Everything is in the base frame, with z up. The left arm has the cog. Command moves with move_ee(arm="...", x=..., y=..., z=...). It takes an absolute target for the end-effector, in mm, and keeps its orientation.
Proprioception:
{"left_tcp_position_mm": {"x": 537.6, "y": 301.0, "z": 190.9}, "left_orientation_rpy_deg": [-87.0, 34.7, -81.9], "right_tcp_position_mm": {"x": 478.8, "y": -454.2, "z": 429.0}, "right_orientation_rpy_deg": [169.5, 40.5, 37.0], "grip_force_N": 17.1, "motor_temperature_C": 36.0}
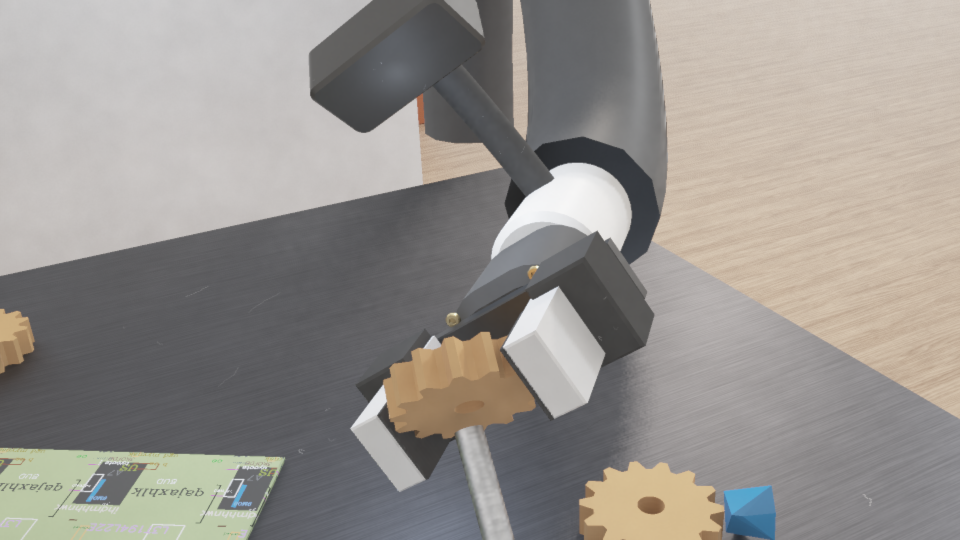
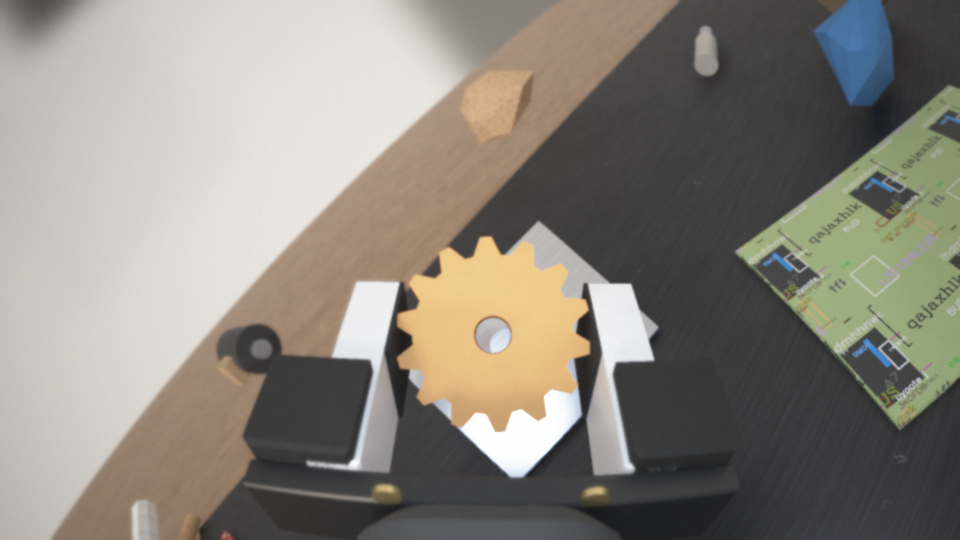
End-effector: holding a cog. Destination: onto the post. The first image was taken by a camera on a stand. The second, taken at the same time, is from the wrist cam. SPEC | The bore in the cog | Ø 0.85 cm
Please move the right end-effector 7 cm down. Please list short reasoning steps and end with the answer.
Now at {"x": 478.8, "y": -454.2, "z": 429.0}
Move by {"x": 0.0, "y": 0.0, "z": -70.0}
x: 478.8 + 0.0 = 478.8
y: -454.2 + 0.0 = -454.2
z: 429.0 - 70.0 = 359.0
So: move_ee(arm="right", x=478.8, y=-454.2, z=359.0)

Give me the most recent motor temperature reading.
36.0 C
